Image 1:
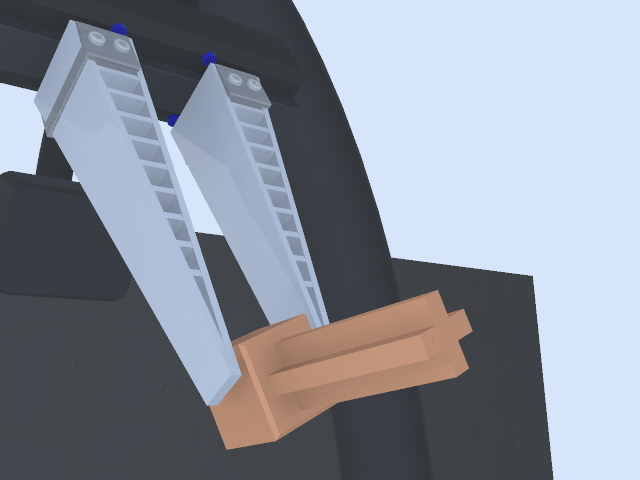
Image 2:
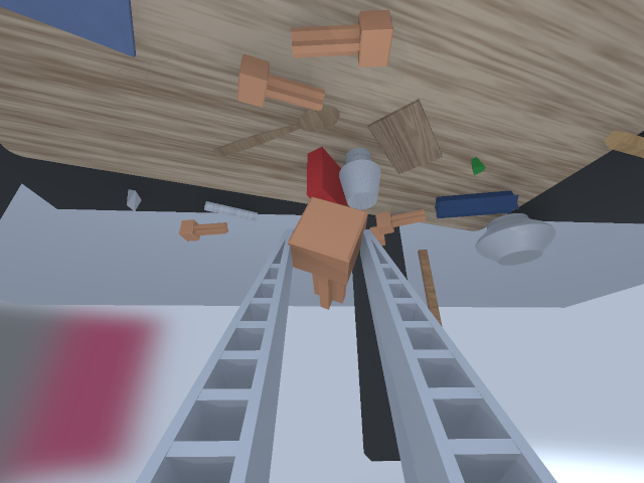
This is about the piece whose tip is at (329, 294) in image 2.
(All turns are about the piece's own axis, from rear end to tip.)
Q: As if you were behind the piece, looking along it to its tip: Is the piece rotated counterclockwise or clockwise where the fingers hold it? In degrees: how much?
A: clockwise, 21°
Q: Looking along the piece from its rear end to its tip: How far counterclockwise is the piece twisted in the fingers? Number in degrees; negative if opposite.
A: -21
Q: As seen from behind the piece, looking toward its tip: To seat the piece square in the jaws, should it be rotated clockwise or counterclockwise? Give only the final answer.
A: counterclockwise
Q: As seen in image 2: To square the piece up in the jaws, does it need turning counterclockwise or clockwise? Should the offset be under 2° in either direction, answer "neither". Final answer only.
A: counterclockwise
